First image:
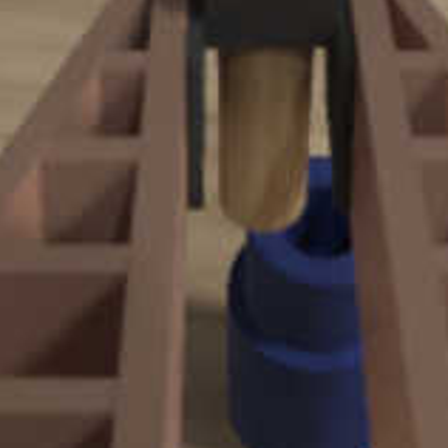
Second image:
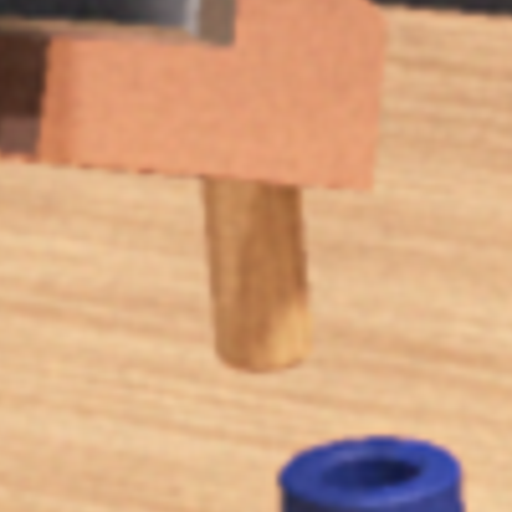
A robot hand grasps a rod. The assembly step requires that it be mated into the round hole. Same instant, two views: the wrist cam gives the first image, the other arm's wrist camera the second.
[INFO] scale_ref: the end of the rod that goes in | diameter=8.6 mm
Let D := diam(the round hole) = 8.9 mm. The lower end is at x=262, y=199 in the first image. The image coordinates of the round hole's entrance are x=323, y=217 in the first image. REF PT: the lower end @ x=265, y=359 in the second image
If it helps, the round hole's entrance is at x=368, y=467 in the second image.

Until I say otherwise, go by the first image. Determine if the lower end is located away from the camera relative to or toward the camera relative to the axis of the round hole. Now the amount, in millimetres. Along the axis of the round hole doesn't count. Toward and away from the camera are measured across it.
6 mm toward

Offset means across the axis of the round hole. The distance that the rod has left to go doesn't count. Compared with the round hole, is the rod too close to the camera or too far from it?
Too close

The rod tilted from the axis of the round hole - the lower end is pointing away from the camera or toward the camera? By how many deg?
0 degrees

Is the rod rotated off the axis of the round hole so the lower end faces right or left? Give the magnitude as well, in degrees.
0 degrees

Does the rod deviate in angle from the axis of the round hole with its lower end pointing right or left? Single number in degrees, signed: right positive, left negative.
0

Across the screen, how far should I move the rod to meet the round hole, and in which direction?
6 mm to the right

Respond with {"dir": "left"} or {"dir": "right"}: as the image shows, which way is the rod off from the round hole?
{"dir": "left"}
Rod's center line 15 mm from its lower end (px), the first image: x=264, y=108
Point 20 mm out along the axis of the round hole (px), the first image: x=331, y=102
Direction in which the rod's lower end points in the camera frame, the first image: [0.00, 0.65, 0.76]
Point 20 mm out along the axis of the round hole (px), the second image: x=351, y=247
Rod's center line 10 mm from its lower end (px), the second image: x=256, y=248
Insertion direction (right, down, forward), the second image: [0.09, 0.99, 0.12]
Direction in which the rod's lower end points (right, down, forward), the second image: [0.09, 0.99, 0.12]
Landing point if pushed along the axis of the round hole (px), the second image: x=275, y=479
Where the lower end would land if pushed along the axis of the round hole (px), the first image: x=260, y=258
